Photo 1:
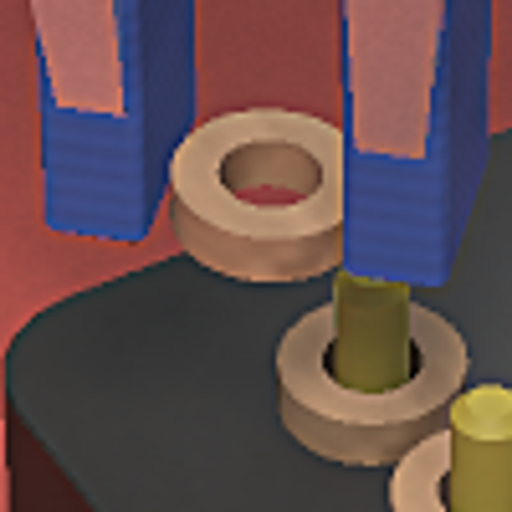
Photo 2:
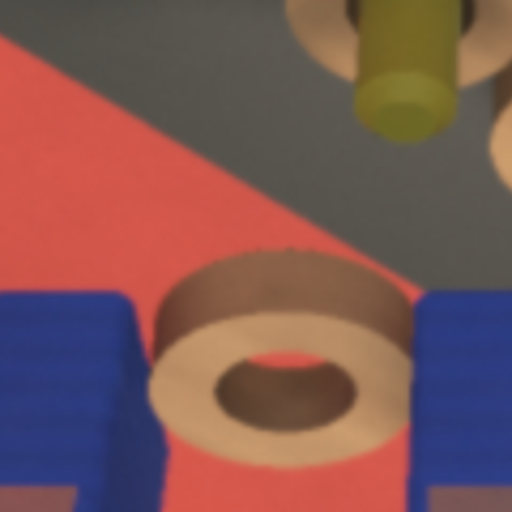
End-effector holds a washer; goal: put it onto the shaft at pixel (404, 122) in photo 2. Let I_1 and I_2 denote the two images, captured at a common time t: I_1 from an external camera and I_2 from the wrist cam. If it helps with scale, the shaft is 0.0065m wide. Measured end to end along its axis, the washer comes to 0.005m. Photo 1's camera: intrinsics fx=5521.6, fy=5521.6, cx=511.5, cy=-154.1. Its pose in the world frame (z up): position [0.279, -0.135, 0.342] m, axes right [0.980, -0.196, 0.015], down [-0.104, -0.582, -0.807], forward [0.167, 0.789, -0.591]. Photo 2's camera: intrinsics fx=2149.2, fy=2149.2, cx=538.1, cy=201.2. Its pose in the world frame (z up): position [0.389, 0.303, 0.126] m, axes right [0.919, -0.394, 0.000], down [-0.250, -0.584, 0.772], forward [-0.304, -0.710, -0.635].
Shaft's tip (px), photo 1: (372, 272)
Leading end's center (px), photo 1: (268, 219)
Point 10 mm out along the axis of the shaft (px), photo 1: (372, 180)
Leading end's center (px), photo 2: (287, 327)
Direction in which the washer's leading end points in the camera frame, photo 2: [-0.05, -0.77, 0.64]
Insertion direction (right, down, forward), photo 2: [0.00, -0.77, 0.64]
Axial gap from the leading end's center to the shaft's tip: 10.4 mm
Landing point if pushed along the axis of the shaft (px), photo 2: (299, 196)
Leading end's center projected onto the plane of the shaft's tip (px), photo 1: (269, 314)
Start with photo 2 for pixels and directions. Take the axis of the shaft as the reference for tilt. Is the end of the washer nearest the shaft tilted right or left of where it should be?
left
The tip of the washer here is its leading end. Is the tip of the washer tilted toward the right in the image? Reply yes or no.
no
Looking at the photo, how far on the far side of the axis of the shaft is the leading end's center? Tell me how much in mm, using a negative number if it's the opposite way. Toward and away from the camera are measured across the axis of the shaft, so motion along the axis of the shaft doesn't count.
8.0
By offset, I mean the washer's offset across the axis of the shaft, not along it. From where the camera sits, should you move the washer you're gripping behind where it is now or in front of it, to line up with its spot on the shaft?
In front
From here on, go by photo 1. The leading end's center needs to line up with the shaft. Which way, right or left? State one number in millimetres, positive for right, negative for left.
8.6
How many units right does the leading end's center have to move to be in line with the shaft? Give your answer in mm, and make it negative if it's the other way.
8.6
